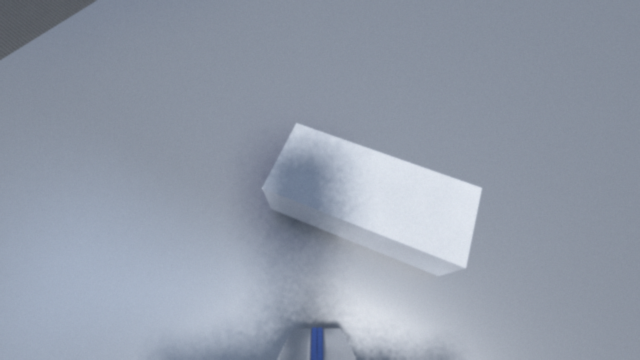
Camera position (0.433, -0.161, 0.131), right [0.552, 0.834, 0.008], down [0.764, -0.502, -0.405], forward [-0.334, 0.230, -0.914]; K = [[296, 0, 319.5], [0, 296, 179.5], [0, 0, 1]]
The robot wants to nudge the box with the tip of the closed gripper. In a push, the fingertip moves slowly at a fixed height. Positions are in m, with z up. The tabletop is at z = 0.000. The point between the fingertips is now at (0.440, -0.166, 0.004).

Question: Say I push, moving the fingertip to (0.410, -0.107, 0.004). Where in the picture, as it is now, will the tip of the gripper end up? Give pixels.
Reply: (387, 193)

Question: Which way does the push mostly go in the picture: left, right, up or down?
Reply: up

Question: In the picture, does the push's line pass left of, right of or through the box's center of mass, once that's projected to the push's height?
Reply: Right of it

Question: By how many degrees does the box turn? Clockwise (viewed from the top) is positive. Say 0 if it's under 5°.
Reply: -30

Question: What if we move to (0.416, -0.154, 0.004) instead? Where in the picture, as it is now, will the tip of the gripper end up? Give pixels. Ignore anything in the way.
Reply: (309, 262)
